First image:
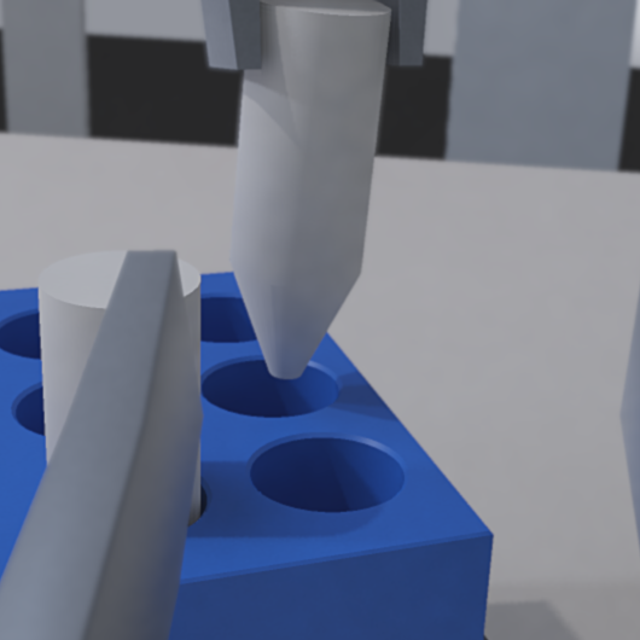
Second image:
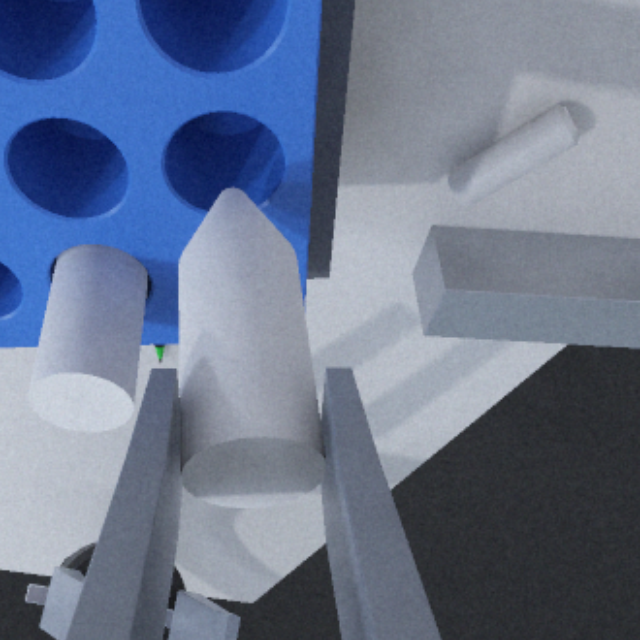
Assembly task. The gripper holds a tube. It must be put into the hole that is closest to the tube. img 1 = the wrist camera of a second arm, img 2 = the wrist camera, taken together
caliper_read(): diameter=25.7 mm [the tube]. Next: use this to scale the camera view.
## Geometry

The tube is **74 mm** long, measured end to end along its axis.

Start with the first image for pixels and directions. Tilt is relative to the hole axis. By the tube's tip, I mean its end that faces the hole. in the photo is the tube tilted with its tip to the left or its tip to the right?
left
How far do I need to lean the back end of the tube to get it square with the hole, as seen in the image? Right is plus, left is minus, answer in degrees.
-3°
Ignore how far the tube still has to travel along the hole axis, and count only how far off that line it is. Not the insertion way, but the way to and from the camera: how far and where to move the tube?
4.2 mm farther from the camera
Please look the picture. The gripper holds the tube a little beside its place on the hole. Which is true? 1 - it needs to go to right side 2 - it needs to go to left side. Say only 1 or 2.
2
